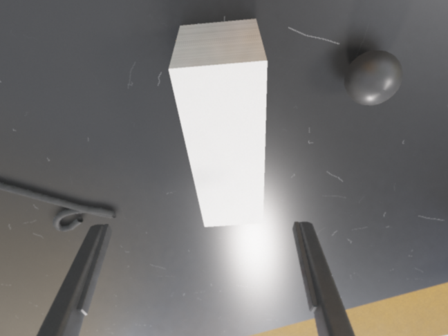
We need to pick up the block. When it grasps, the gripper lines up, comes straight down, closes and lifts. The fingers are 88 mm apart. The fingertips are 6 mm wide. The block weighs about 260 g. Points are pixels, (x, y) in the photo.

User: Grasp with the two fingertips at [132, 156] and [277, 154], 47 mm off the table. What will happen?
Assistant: It's held firmly, and lifts cleanly.
